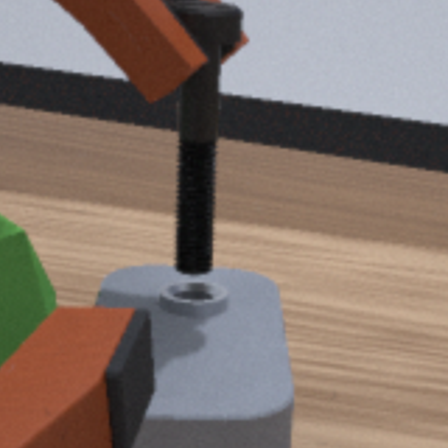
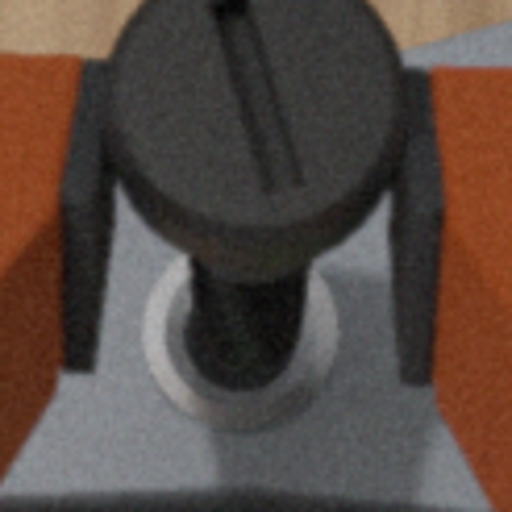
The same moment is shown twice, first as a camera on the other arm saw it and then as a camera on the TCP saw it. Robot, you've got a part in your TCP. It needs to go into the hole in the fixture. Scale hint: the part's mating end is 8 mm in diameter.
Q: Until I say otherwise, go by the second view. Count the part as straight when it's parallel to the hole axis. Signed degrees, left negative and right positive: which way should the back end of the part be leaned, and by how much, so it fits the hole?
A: -1.7°
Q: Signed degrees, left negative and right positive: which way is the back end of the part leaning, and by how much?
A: +1.7°
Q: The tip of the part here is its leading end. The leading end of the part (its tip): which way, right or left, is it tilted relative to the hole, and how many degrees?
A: Left, 1.7°
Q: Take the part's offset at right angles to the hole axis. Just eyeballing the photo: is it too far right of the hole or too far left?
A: It's too far right.
